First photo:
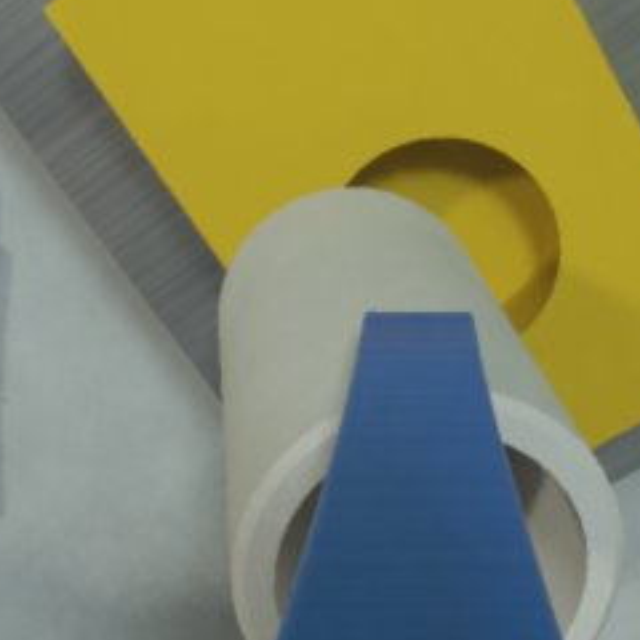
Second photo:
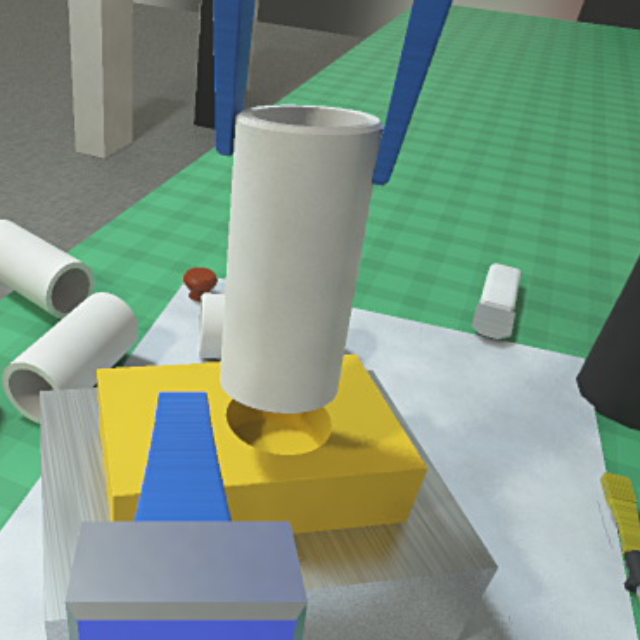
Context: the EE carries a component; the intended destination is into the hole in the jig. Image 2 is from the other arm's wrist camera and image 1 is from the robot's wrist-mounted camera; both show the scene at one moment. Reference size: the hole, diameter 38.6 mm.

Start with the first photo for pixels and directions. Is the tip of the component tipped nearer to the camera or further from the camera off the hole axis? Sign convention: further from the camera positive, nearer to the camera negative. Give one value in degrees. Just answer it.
+3.8
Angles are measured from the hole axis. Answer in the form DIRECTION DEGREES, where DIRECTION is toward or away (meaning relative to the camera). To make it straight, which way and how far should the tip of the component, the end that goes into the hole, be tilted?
toward 3.8
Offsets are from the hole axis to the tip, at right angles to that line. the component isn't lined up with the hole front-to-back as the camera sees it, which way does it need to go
back, away from the camera
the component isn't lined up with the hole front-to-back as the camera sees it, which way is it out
forward, toward the camera
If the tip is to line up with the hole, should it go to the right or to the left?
right
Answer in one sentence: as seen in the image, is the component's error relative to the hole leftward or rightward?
Its error is leftward.
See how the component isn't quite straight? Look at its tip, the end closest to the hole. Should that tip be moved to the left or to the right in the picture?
Right
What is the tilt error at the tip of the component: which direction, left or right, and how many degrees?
Left, 6.4°
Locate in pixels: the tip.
(351, 318)
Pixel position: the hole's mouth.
(441, 255)
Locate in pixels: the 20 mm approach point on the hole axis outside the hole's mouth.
(447, 301)
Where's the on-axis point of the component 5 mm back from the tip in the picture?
(354, 329)
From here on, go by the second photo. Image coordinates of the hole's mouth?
(278, 418)
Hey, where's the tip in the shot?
(278, 381)
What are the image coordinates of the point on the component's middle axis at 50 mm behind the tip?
(296, 228)
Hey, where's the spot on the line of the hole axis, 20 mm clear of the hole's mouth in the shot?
(287, 374)
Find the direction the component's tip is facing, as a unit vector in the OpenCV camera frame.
[-0.03, 0.84, 0.54]
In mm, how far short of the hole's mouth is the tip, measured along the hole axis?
26.8 mm
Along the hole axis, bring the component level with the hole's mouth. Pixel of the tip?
(267, 442)
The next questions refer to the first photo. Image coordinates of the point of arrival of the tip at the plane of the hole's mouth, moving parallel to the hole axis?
(352, 255)
